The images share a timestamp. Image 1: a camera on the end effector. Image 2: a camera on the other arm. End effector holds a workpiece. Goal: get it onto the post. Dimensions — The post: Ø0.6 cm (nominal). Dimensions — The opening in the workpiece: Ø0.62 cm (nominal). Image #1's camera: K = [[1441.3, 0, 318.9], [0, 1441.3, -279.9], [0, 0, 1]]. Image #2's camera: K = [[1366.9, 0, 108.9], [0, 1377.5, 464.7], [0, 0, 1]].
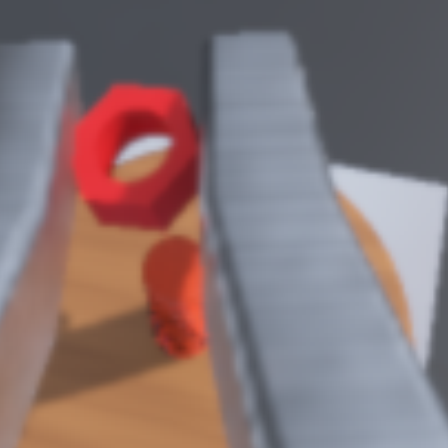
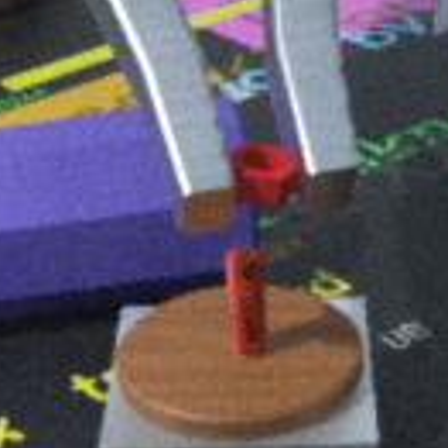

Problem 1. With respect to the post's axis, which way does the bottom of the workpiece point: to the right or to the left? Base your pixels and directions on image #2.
Left

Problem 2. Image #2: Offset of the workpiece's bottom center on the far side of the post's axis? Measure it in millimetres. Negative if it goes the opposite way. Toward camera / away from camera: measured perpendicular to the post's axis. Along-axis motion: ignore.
-3

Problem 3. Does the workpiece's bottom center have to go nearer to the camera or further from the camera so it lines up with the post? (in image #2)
Further

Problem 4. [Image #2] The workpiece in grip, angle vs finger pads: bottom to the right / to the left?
Left

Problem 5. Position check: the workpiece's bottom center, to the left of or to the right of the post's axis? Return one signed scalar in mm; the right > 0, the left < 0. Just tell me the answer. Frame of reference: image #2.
2

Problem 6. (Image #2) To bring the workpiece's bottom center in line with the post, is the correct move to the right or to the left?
Left
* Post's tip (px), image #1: [175, 268]
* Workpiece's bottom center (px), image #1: [149, 172]
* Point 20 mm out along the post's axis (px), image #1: [161, 181]
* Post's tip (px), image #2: [244, 255]
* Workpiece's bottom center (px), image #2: [256, 192]
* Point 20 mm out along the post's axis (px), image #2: [238, 133]
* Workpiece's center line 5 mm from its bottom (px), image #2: [262, 161]
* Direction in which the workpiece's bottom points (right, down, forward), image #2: [-0.11, 0.76, 0.65]
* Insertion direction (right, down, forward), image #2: [0.11, 0.79, 0.60]
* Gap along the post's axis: 12 mm
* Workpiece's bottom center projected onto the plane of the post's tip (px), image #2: [259, 265]
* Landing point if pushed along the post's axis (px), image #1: [158, 225]
